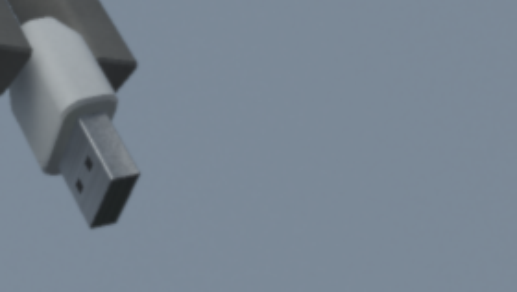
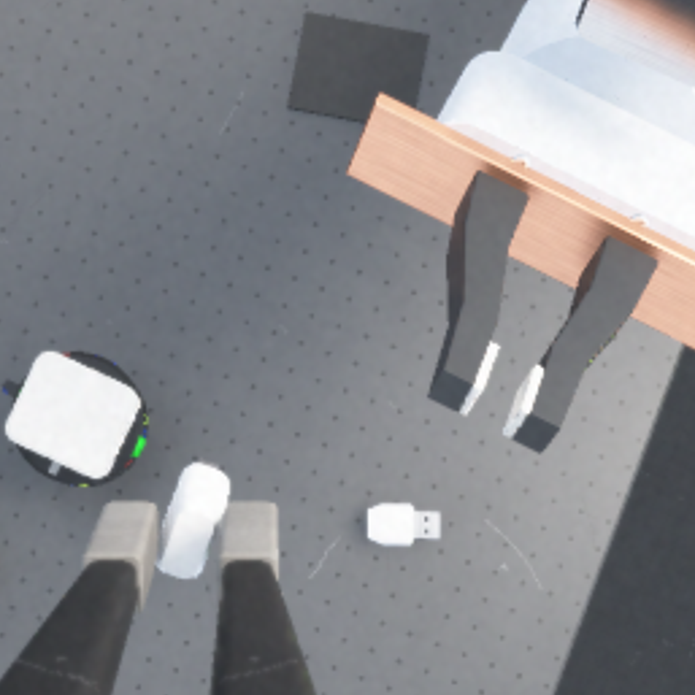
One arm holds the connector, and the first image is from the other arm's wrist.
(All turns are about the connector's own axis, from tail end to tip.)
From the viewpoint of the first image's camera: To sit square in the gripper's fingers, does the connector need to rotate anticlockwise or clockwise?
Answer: Clockwise

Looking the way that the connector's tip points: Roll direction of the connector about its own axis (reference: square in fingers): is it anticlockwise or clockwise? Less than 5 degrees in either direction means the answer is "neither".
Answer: Clockwise

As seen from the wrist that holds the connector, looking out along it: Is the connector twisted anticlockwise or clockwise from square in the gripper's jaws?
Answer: Clockwise

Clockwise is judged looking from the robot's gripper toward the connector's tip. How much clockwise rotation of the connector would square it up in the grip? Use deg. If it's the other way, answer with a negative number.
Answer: -21
